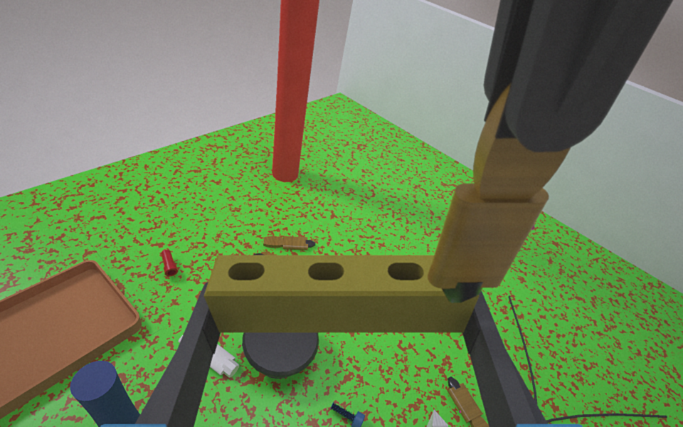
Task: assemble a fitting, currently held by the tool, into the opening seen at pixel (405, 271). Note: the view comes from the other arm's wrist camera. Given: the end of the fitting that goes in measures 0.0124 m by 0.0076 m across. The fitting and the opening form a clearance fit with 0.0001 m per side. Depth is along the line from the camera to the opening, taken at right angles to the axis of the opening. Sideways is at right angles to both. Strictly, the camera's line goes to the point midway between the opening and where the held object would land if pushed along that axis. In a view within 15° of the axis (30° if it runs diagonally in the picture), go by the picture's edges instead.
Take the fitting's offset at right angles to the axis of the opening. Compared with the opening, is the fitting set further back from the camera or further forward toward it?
Further forward
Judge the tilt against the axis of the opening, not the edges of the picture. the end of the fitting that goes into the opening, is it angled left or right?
left
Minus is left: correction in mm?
-17.6 mm
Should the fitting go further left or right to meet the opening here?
left
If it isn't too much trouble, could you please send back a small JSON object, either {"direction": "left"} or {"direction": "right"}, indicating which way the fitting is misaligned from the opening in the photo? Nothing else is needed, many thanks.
{"direction": "right"}
